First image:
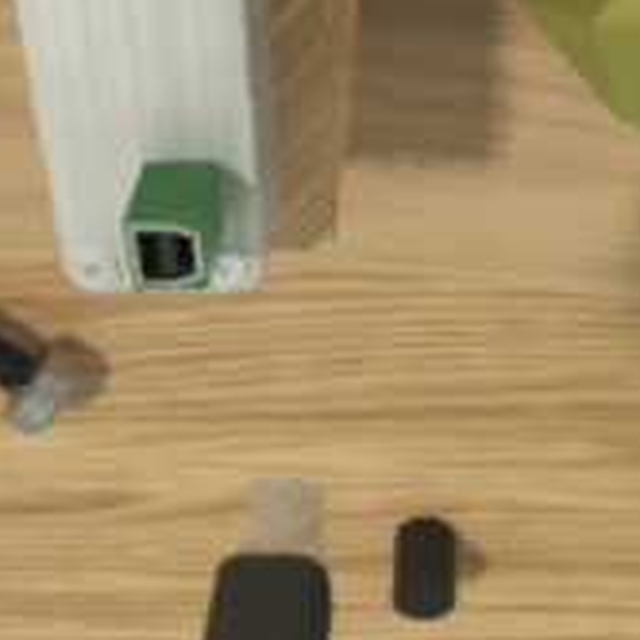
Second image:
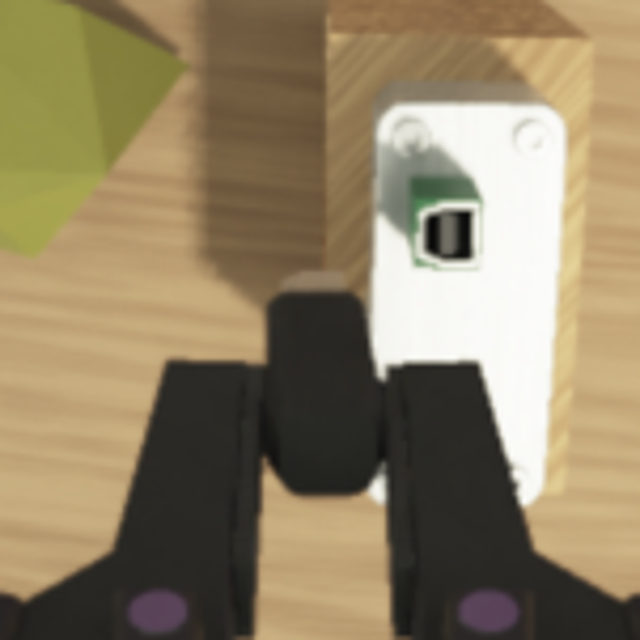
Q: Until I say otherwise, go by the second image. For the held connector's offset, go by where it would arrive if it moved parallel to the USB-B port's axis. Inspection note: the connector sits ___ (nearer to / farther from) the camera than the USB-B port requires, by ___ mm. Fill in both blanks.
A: Nearer to, 6.3 mm
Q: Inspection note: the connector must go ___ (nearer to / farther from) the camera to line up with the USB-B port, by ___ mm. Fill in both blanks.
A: Farther from, 6.3 mm
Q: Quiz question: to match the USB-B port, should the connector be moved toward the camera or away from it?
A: Away from it
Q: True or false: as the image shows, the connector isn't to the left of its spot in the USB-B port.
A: False
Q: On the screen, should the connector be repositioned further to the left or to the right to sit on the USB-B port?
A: It should be repositioned further to the right.
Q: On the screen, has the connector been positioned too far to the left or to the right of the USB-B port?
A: It has been positioned too far to the left.
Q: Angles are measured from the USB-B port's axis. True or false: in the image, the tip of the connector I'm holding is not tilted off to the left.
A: False
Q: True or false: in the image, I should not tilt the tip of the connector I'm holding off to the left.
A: True
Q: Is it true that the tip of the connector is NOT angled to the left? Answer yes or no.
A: no
